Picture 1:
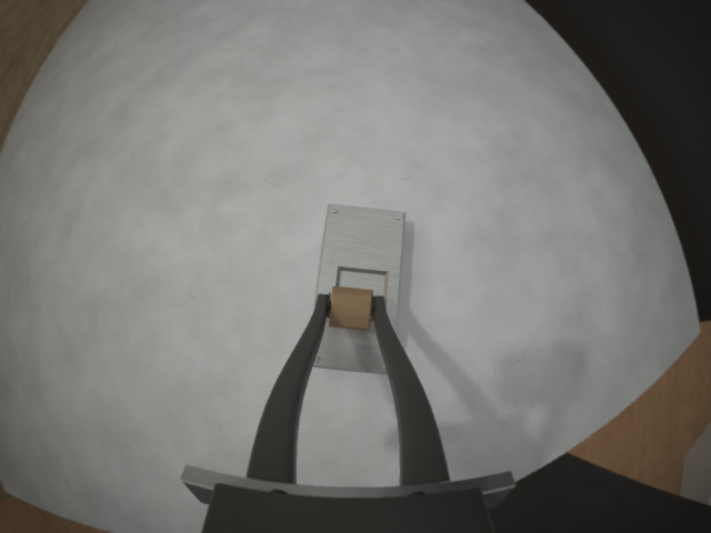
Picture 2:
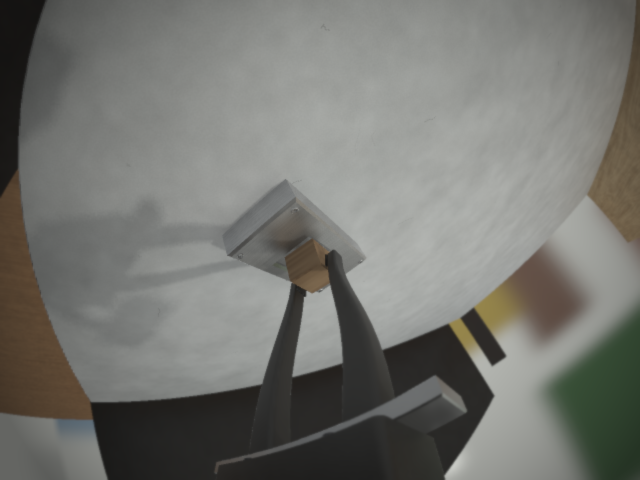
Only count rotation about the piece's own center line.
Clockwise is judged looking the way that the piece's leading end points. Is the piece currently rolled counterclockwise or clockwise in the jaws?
Clockwise

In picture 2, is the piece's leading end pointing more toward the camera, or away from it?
Away

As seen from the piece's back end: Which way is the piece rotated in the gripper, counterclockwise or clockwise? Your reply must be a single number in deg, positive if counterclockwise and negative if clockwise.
-4
